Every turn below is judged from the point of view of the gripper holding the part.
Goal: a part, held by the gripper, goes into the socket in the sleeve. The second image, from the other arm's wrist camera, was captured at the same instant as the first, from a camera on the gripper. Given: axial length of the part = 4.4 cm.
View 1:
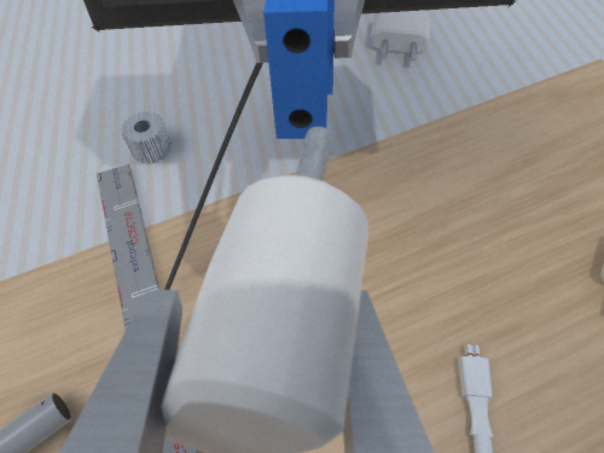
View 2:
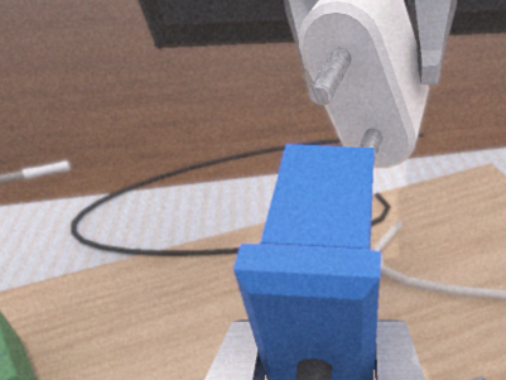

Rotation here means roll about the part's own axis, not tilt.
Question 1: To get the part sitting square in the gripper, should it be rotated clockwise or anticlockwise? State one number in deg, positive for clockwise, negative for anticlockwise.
-19.3
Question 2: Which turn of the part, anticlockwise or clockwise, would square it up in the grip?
anticlockwise
